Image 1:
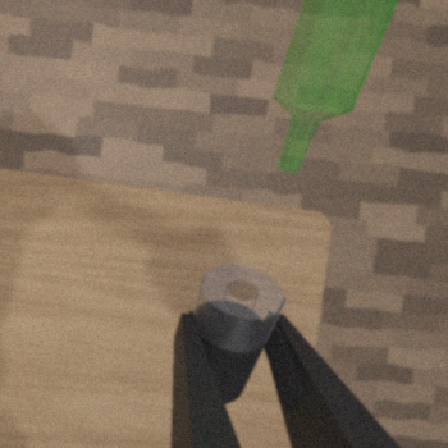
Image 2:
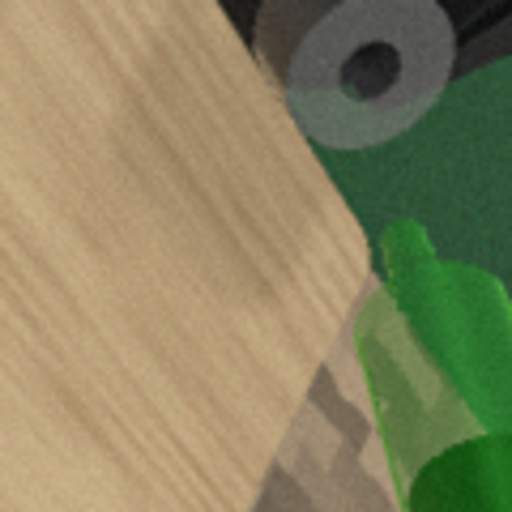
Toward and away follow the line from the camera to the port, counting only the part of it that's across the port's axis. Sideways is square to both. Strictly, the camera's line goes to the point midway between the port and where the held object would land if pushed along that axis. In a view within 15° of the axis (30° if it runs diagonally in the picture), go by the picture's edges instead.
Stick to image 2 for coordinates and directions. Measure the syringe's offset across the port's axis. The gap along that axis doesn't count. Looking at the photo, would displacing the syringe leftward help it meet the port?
No

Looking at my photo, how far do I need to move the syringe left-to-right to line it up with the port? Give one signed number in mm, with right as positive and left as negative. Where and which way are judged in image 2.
+7 mm

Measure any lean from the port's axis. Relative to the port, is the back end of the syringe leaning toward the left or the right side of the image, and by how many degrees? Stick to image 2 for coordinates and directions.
Toward the left side, 9 degrees
